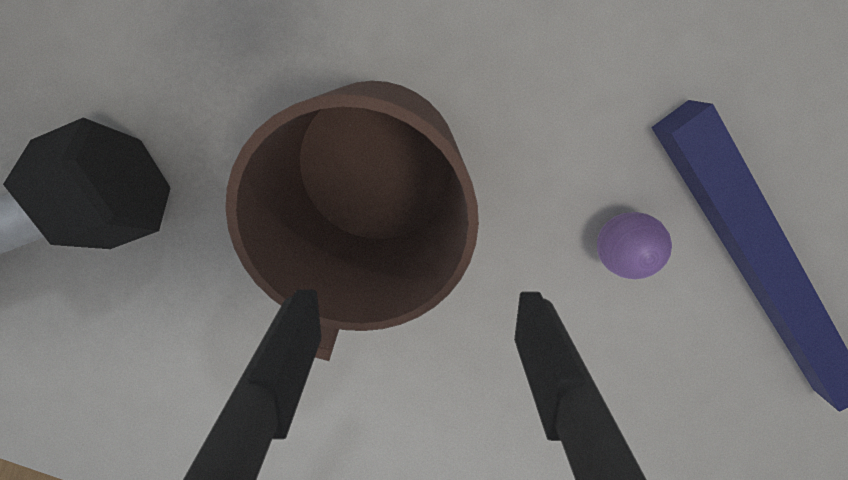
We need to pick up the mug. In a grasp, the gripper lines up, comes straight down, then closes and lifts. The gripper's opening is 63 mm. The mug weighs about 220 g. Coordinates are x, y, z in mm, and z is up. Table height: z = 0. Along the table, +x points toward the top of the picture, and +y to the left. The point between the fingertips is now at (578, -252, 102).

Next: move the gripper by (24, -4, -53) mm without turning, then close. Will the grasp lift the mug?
Yes

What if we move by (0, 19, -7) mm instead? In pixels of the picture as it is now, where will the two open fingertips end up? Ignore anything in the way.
(268, 303) and (456, 304)

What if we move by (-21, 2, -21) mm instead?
(331, 331) and (494, 332)

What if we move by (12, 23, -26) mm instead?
(270, 248) and (442, 249)

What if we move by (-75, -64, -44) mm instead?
(486, 393) and (615, 394)

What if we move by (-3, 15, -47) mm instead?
(308, 260) and (456, 261)

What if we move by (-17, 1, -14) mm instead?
(330, 331) and (502, 332)

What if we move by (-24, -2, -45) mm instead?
(352, 303) and (494, 304)

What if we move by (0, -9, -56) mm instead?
(367, 244) and (509, 245)
